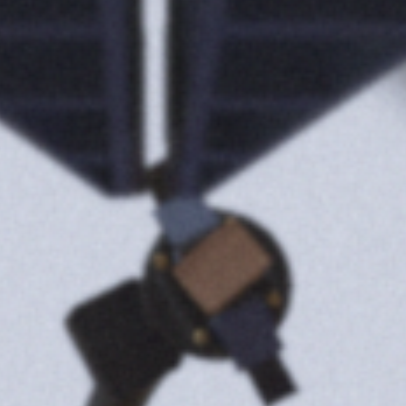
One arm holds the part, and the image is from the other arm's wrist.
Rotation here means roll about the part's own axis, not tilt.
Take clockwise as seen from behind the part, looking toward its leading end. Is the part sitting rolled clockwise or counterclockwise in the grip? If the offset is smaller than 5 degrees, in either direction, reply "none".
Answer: Clockwise
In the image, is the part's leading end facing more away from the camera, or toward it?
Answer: Toward
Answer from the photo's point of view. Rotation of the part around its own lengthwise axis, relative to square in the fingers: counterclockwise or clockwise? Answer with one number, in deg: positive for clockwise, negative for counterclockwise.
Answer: -13
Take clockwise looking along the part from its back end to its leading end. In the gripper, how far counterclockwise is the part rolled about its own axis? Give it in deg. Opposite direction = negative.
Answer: -13
